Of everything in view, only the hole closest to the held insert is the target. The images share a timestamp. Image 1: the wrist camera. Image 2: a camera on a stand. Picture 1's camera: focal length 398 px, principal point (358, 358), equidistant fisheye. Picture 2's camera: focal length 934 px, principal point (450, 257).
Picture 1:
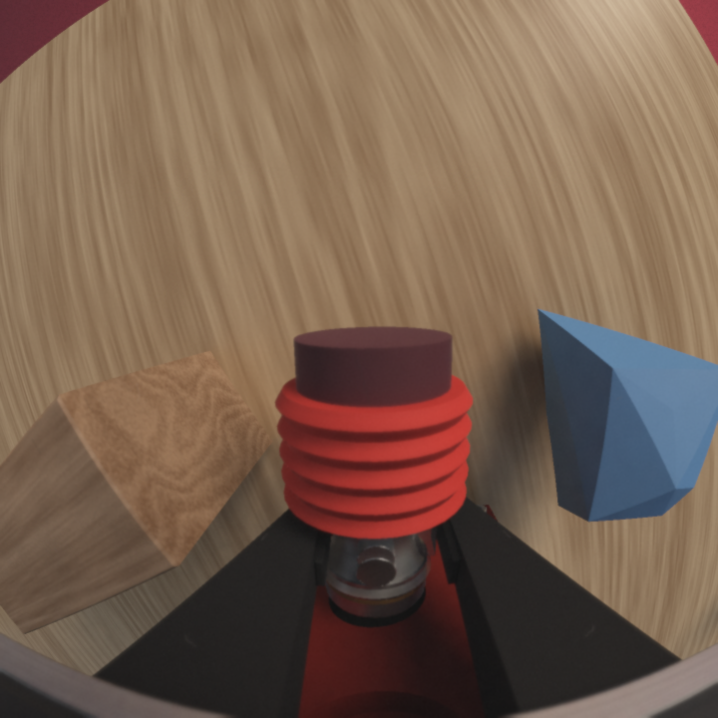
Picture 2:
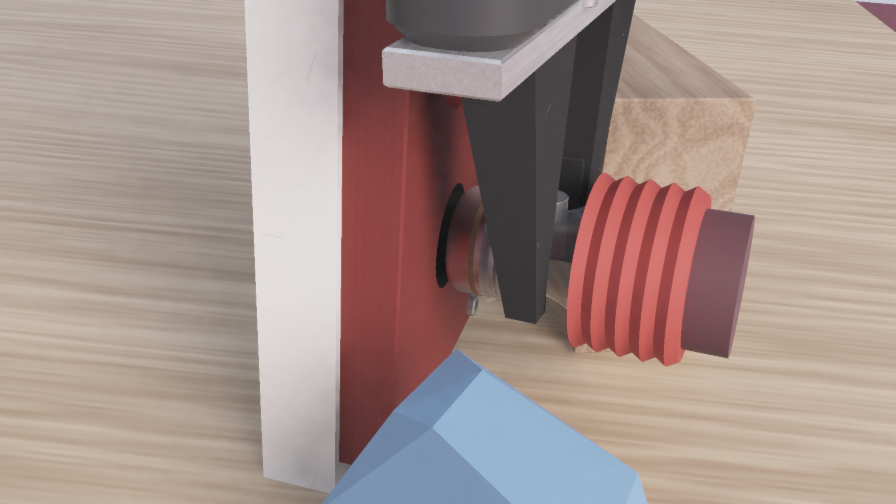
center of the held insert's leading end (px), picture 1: (375, 584)
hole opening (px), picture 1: (377, 594)
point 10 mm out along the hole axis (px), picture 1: (372, 564)
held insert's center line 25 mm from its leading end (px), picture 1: (375, 504)
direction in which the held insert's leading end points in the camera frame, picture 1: [0.02, 0.98, 0.19]
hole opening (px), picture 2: (450, 235)
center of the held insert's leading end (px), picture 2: (464, 237)
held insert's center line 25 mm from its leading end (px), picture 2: (568, 256)
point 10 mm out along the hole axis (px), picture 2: (492, 243)
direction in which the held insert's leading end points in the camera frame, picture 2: [-0.93, -0.17, 0.33]
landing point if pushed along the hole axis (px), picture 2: (451, 235)
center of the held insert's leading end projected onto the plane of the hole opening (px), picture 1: (376, 594)
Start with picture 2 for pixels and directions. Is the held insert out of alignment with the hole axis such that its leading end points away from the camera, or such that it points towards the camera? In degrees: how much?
7° away
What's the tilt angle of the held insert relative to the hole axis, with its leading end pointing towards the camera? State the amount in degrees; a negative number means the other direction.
-7
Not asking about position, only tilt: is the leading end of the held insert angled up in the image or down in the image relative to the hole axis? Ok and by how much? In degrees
0°
